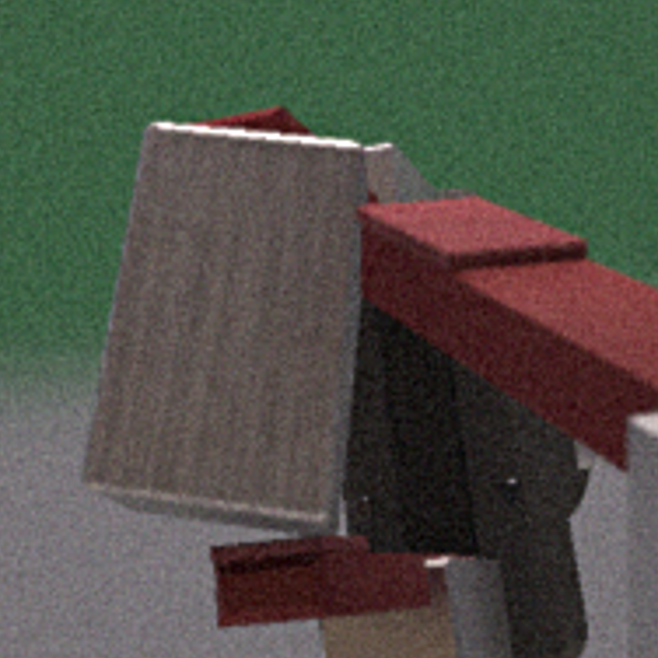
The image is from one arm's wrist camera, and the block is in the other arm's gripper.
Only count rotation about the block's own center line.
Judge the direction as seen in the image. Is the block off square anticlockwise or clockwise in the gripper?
Clockwise
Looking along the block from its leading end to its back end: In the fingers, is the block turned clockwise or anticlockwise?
Clockwise
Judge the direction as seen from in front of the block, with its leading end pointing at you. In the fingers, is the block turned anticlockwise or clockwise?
Clockwise
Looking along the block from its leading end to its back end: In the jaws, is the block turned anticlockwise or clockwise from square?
Clockwise
